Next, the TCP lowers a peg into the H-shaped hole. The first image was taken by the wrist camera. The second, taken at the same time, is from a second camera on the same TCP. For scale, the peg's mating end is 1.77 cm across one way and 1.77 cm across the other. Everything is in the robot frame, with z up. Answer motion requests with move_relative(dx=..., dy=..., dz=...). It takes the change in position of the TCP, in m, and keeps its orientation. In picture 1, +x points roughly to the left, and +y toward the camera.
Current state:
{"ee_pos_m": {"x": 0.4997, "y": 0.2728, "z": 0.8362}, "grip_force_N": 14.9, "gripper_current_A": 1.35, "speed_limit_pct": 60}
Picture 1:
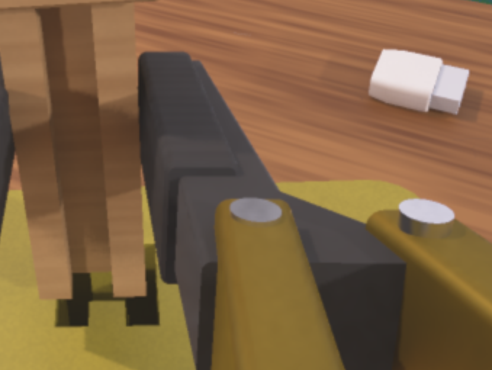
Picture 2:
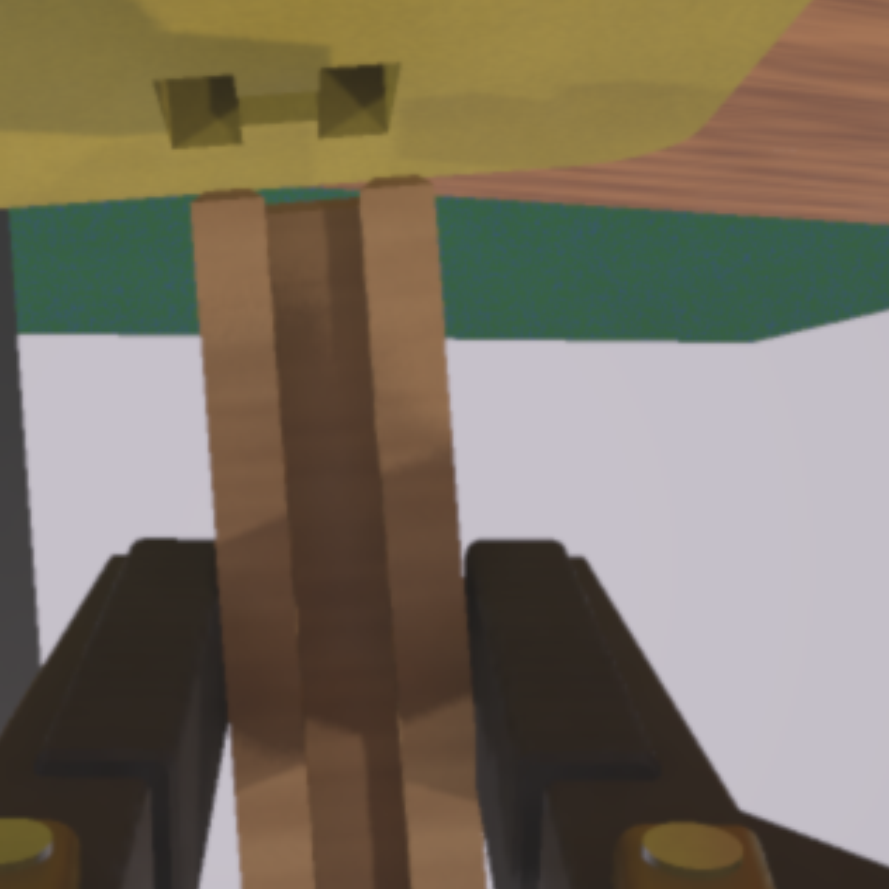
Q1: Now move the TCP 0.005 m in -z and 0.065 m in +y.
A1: move_relative(dx=0.0000, dy=0.0650, dz=-0.0050)
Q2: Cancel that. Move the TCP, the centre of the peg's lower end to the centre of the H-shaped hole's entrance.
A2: move_relative(dx=-0.0021, dy=-0.0016, dz=-0.0084)
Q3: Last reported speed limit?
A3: 60%
